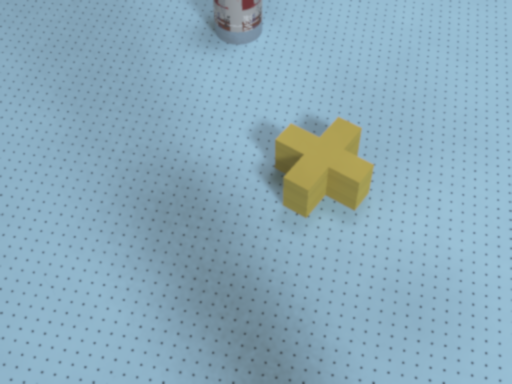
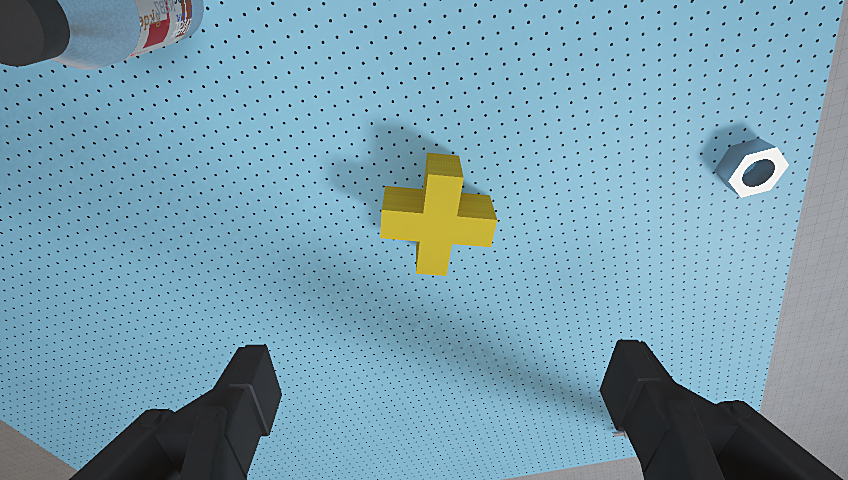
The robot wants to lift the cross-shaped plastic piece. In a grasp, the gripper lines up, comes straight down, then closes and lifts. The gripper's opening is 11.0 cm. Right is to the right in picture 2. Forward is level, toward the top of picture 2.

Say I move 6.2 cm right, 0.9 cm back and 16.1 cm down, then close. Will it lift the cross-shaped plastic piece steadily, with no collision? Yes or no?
No

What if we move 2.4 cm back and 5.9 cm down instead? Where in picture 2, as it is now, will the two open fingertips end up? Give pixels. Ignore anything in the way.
(319, 302) and (549, 299)

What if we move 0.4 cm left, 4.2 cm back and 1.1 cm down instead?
(292, 417) and (562, 413)

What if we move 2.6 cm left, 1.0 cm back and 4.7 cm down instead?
(251, 299) and (503, 296)
